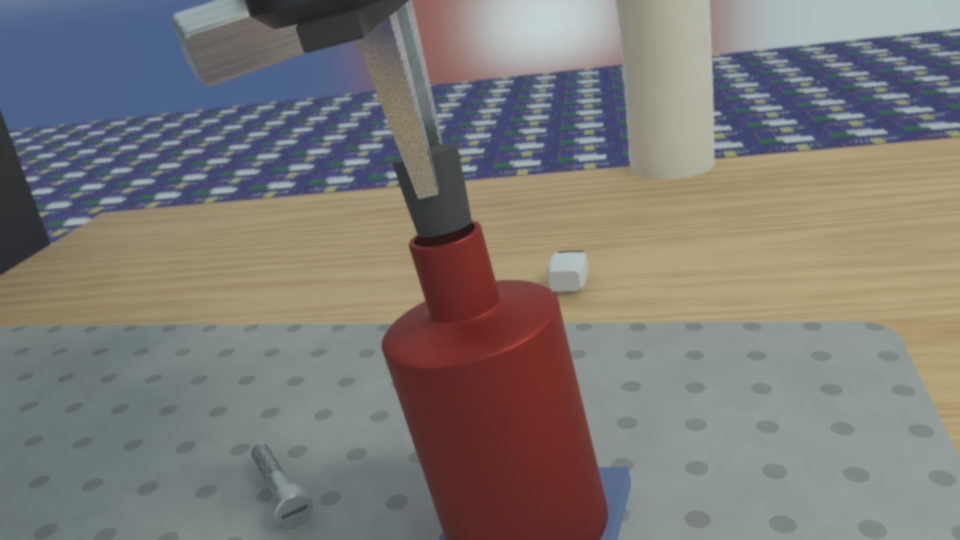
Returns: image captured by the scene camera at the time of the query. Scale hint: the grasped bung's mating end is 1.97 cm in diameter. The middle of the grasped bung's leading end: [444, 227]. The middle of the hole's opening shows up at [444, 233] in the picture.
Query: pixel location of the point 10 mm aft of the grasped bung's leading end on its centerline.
[436, 197]
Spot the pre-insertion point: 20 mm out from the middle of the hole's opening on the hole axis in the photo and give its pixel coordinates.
[427, 173]
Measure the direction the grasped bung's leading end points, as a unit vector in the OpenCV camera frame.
[0.24, 0.93, 0.29]
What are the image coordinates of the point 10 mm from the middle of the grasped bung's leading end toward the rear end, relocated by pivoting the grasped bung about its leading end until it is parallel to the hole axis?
[436, 197]
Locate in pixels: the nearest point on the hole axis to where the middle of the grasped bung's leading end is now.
[443, 229]
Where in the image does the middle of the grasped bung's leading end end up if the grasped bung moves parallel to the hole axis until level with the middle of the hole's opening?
[446, 232]
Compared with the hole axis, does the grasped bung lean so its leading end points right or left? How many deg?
1 degree left
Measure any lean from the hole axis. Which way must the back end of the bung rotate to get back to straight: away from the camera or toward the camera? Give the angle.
Toward the camera, 4°
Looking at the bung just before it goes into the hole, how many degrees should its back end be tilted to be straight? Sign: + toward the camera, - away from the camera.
+4°
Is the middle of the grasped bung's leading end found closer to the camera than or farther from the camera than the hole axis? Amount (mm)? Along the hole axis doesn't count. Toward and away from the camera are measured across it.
1.4 mm farther
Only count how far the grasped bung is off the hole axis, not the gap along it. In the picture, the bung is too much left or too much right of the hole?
Too much right
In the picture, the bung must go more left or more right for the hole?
More left
